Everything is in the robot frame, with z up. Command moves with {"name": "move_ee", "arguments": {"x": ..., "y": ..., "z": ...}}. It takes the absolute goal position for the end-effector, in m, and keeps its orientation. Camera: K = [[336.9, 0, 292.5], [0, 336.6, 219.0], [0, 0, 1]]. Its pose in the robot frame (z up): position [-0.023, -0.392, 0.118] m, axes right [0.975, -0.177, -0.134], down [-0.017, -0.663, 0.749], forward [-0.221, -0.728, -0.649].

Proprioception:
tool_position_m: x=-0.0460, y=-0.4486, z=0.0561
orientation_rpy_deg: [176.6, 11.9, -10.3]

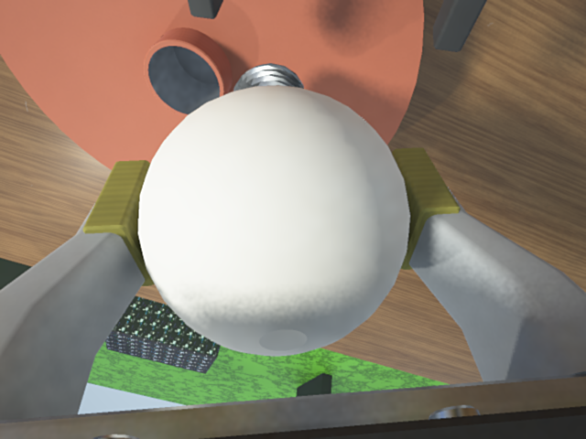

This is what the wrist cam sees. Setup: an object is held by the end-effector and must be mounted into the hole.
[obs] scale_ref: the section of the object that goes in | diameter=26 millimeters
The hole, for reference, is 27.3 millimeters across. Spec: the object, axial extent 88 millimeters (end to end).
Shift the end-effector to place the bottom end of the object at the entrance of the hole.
{"name": "move_ee", "arguments": {"x": -0.0800, "y": -0.4432, "z": 0.0477}}
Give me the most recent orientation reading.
[176.6, 11.9, -10.3]
